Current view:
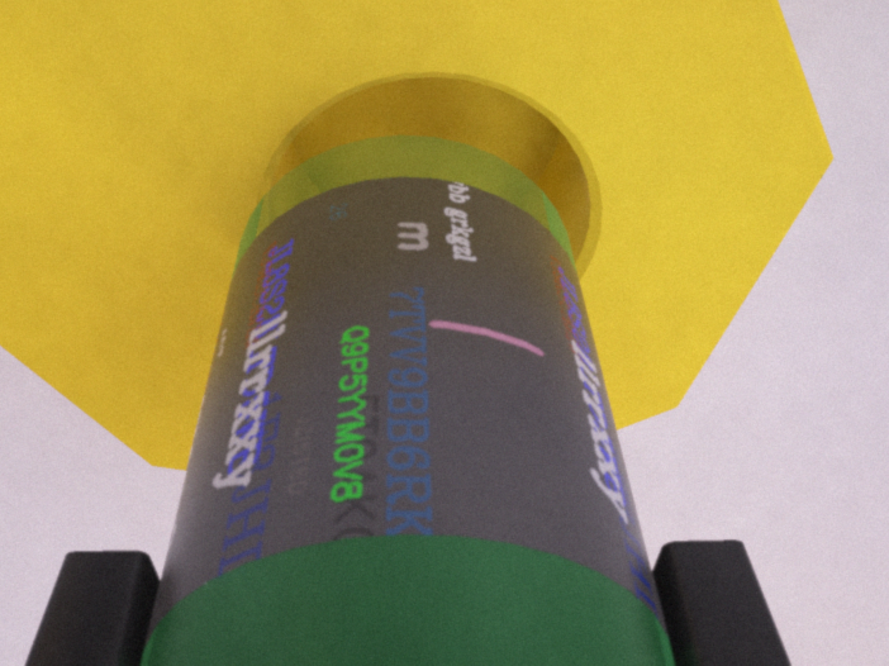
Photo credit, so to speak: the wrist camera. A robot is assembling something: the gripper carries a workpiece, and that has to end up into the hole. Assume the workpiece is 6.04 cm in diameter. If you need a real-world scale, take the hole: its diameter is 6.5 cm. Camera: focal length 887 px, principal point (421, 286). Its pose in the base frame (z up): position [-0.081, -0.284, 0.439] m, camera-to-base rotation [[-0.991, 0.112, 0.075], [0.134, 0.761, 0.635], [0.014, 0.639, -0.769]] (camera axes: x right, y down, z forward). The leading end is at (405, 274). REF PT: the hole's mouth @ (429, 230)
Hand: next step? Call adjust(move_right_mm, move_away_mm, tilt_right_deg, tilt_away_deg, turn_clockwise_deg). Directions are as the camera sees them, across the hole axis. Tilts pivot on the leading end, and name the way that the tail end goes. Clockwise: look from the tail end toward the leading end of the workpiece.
adjust(4.7, 2.9, 0, 0, 0)
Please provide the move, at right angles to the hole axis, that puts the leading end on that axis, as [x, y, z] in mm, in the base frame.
[-4.3, 3.5, 0.0]
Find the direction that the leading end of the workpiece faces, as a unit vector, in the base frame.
[0.01, 0.01, -1.00]
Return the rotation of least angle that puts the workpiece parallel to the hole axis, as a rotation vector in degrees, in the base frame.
[0, 0, 0]
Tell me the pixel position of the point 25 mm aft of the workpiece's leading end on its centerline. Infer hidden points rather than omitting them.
(406, 371)
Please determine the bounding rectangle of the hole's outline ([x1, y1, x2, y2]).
[267, 82, 591, 347]
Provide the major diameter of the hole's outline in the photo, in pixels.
325
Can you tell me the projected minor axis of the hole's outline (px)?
264
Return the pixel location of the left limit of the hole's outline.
(267, 233)
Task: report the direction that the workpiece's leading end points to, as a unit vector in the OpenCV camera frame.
[-0.02, -0.63, 0.77]
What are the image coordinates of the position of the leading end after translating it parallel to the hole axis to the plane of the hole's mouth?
(405, 219)
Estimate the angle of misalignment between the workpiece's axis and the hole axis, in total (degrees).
0
